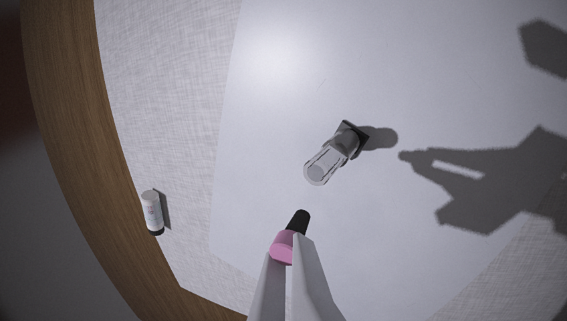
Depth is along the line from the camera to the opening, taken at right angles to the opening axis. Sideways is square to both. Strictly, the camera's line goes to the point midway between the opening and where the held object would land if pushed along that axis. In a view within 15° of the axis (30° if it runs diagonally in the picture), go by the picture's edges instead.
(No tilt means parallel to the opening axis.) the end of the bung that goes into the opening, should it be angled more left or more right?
right
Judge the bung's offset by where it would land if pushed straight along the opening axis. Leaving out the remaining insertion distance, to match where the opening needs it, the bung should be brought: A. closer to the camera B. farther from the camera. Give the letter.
A
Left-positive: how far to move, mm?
11.5 mm
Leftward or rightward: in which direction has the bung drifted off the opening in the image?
Rightward
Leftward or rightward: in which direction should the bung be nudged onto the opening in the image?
Leftward
